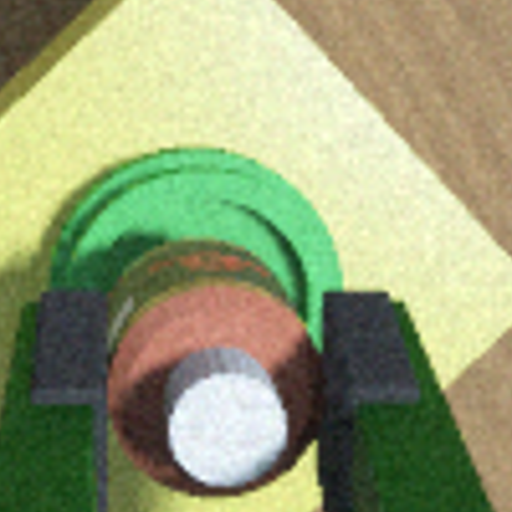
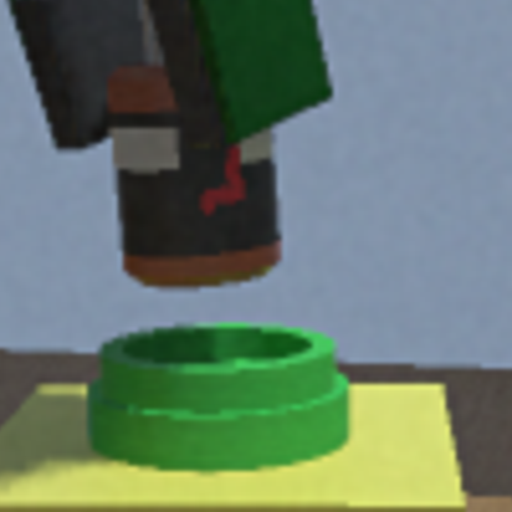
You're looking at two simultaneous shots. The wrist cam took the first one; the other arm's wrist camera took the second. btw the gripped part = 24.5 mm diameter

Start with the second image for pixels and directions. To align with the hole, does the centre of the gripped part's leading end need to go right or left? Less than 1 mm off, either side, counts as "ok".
right
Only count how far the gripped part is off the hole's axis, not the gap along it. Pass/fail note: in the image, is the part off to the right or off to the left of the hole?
Off to the left
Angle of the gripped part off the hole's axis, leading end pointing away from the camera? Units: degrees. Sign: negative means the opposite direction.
1
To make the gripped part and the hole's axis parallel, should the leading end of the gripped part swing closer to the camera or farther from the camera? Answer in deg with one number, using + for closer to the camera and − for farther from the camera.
1
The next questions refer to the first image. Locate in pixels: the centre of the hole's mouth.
[201, 306]
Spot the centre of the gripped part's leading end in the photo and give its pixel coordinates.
[197, 328]
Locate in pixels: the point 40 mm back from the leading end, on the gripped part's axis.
[223, 416]
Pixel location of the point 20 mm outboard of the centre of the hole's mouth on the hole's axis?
[217, 334]
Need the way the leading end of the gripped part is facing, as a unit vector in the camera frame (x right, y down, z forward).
[-0.04, -0.22, 0.97]
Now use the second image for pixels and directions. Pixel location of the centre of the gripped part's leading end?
[203, 275]
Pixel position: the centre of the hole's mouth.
[217, 345]
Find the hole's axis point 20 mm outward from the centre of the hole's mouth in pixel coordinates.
[213, 217]
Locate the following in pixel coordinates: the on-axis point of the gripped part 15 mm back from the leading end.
[195, 179]
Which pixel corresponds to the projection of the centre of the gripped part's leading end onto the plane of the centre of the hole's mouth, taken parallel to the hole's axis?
[205, 345]
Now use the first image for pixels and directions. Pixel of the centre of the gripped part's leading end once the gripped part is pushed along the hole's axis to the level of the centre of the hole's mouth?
[189, 313]
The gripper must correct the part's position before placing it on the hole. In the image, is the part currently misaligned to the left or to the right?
To the left
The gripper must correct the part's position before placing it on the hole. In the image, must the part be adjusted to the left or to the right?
To the right
